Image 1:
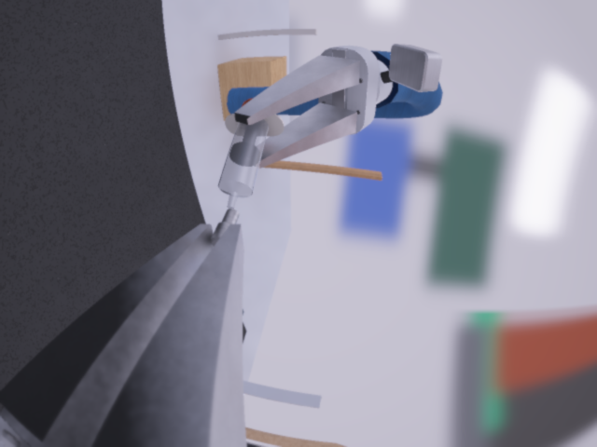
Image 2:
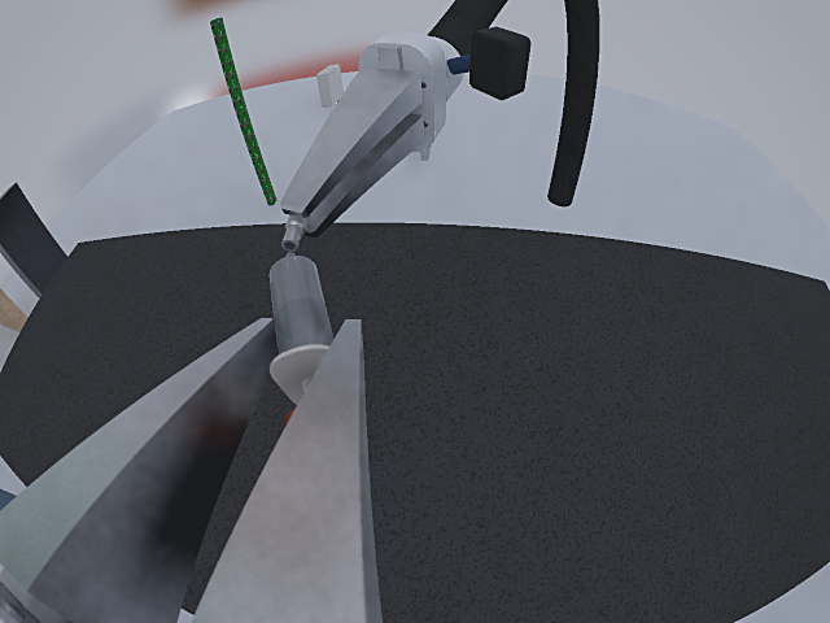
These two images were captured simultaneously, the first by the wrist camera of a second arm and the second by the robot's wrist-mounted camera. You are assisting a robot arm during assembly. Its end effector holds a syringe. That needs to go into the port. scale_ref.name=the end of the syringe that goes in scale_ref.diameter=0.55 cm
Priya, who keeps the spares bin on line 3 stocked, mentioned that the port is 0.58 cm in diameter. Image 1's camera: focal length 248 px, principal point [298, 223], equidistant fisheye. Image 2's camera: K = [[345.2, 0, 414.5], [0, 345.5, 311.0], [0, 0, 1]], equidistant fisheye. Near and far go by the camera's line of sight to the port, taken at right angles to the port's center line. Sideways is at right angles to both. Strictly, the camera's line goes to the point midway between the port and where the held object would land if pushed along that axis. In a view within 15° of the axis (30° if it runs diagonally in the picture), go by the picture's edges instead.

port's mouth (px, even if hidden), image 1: [232, 213]
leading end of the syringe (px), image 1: [230, 207]
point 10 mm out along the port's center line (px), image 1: [237, 202]
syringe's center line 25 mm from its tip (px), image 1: [239, 173]
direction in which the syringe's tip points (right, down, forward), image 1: [-0.12, 0.93, -0.36]
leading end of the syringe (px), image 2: [290, 255]
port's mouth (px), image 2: [289, 245]
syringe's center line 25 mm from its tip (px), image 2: [296, 293]
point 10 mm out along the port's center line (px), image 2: [284, 260]
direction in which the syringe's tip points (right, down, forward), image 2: [-0.34, -0.77, 0.55]
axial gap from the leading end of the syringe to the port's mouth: 4 mm
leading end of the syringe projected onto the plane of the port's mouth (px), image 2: [292, 249]
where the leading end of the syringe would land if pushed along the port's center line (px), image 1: [228, 212]
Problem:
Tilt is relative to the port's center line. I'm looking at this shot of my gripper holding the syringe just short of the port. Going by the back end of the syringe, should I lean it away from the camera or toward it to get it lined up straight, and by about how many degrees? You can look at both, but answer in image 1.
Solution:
Away from the camera, 18°
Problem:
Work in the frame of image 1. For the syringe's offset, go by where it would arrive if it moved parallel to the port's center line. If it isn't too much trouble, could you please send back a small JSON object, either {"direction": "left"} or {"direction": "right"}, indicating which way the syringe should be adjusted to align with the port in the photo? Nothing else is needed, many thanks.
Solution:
{"direction": "right"}
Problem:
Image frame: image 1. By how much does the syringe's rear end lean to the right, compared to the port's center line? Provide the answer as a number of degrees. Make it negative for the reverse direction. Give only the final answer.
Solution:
-9
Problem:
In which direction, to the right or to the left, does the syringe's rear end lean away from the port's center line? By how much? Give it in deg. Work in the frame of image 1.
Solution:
left, 9°
